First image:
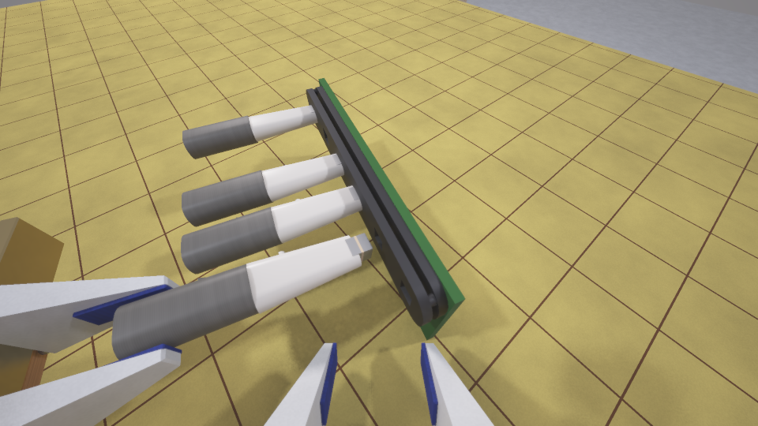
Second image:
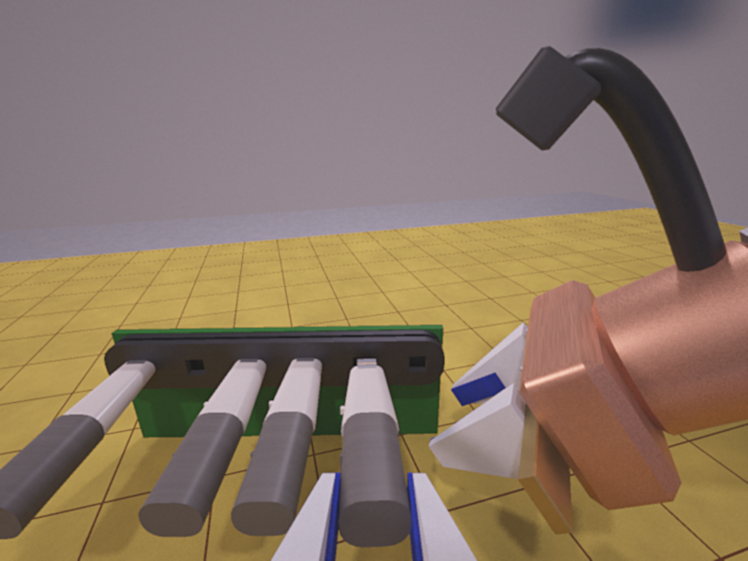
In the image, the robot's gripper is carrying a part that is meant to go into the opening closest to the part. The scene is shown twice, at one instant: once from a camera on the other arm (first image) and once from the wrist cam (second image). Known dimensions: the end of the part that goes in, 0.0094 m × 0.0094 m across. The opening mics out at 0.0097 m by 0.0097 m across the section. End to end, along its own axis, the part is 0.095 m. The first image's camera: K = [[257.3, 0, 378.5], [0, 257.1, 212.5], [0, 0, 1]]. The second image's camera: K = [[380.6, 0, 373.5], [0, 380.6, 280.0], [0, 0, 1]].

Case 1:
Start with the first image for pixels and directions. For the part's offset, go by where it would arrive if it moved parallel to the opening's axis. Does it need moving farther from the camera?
Yes.
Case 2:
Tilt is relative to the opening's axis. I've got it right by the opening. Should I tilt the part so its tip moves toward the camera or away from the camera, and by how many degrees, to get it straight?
Tip toward the camera, 8°
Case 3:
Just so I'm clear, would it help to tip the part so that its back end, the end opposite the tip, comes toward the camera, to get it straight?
No
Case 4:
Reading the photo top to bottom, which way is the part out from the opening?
Toward the bottom
